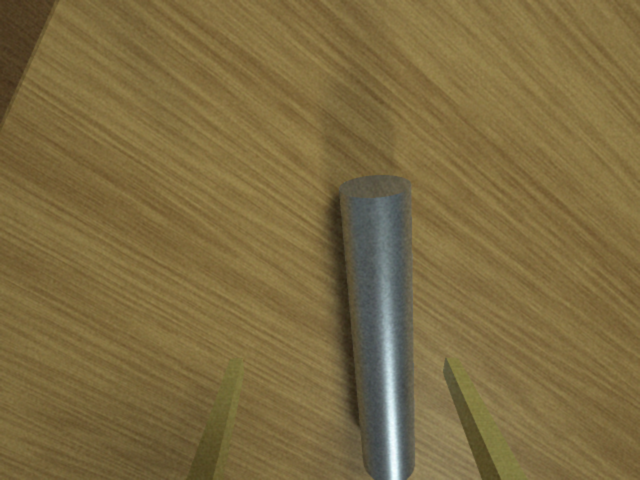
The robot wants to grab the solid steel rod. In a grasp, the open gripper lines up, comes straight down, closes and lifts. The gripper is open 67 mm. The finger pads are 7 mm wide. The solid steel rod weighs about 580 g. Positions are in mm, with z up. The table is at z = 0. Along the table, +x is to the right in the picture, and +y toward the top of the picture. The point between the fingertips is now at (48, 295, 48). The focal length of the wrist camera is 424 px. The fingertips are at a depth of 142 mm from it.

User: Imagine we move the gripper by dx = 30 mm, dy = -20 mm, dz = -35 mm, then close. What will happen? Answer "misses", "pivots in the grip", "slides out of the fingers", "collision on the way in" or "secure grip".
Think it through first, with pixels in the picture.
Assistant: Open fingertips: (330, 343) and (485, 343)
Their height above the table: 12 mm
Way in: clear.
The fingers overlap it by 13 mm from their tips.
Width at the pads: 26 mm
Once gripped, the pads press on it about 5° from head-on.
Weight: about 580 g
Center of mass: (382, 345), 1 mm horizontally from the middle of where it's gripped
The pads can hold that.
Answer: secure grip

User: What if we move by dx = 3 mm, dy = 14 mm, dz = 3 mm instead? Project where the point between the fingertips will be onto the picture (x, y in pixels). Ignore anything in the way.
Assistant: (354, 335)

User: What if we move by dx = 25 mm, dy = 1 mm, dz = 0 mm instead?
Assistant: (420, 361)

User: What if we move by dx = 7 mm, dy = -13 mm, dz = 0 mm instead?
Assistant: (363, 394)
